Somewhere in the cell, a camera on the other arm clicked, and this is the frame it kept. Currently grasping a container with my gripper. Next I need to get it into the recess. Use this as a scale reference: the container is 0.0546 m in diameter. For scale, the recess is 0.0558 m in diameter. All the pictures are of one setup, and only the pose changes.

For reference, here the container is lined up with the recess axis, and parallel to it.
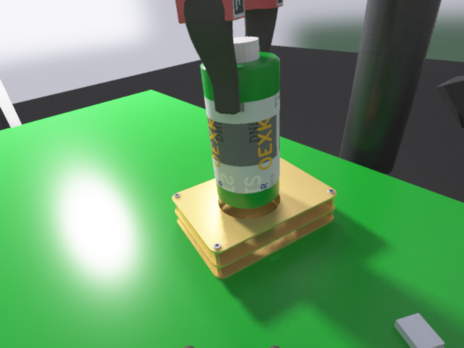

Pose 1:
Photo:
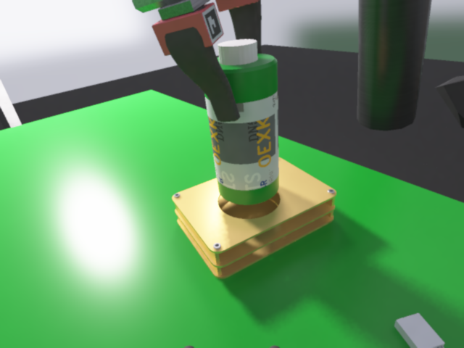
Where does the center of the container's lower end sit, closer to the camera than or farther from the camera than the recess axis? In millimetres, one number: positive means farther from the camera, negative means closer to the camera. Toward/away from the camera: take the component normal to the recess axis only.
+8.5
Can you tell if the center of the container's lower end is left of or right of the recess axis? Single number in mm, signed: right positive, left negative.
+0.5
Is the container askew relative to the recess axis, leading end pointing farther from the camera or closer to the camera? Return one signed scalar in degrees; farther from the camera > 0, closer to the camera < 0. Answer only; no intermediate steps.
0
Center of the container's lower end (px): (248, 187)
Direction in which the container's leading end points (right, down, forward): [0.09, 0.85, 0.52]

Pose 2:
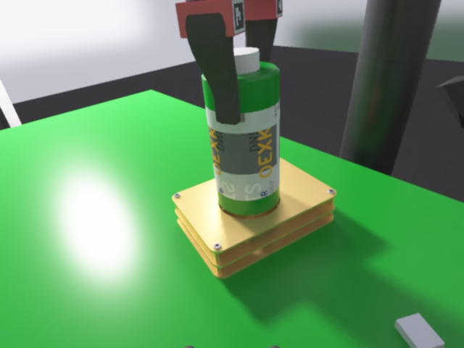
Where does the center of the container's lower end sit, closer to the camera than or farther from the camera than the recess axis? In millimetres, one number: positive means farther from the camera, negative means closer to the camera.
+0.1
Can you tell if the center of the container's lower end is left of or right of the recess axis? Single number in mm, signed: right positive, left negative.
0.0
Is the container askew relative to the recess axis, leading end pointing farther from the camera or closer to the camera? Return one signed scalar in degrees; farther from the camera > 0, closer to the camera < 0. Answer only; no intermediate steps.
0
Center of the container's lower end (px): (248, 197)
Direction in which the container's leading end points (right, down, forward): [0.08, 0.85, 0.52]

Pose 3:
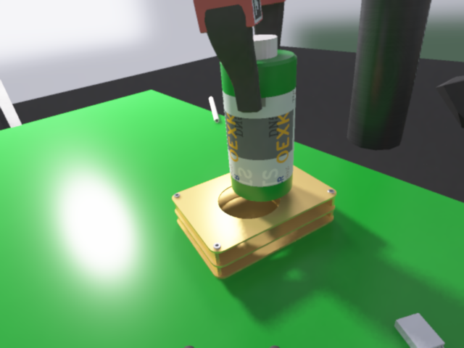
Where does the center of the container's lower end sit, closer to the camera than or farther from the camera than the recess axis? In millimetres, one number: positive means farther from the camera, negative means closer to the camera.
+9.6
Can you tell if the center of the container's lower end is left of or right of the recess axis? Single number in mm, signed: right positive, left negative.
+12.2
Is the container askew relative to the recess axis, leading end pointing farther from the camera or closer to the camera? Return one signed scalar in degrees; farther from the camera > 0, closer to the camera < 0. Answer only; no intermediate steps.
0
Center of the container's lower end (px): (261, 184)
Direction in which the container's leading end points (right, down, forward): [0.08, 0.85, 0.52]

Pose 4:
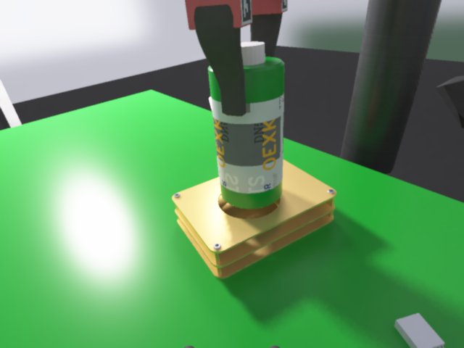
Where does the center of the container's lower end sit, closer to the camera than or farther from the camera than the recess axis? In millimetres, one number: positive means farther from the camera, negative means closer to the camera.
+3.2
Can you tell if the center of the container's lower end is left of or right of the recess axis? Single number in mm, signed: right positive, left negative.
+2.7
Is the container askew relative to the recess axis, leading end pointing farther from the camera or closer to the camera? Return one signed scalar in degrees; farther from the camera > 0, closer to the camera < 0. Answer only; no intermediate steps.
-2
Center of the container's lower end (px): (251, 192)
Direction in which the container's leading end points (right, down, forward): [0.07, 0.87, 0.49]

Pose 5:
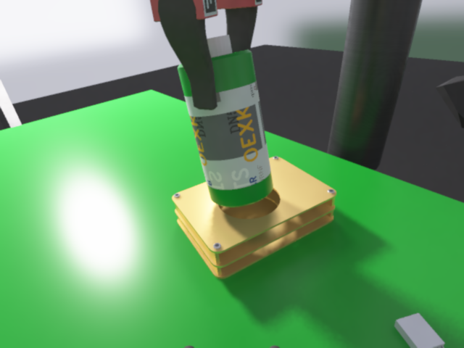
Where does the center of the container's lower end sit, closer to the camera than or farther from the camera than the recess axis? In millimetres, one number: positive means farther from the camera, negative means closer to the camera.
-5.6
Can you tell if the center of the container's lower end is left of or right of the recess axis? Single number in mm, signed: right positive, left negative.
-5.5
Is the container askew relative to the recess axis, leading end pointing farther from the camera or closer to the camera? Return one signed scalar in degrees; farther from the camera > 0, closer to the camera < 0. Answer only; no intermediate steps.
-9
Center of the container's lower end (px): (241, 192)
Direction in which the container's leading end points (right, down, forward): [0.20, 0.91, 0.37]

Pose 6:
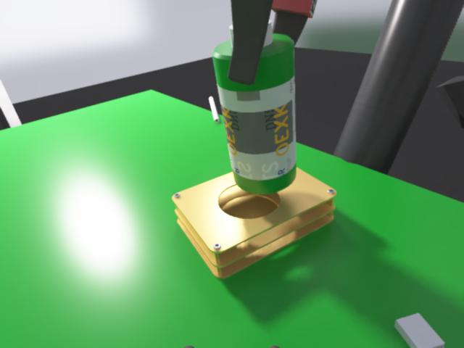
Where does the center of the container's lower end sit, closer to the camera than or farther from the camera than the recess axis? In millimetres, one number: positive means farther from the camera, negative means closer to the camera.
+8.0
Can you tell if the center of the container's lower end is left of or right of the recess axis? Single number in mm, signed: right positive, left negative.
+15.0
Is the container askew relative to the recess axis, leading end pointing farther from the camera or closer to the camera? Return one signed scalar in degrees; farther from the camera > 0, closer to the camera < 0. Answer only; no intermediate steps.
+5
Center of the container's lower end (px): (264, 175)
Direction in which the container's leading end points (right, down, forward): [0.14, 0.80, 0.59]

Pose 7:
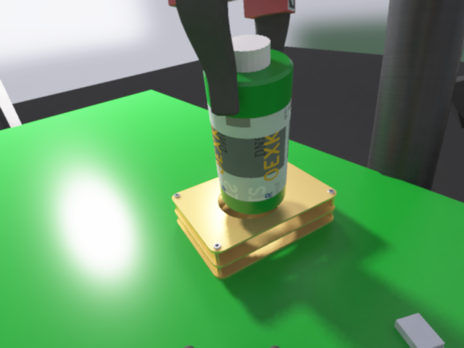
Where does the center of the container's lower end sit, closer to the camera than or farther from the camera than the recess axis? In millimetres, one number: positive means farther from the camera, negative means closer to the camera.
-7.2
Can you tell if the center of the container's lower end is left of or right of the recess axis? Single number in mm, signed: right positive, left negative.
+4.1
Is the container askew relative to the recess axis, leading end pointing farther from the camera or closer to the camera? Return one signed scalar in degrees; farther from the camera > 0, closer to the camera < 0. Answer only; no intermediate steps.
+11
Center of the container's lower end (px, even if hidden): (253, 191)
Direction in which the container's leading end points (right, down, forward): [0.08, 0.74, 0.67]
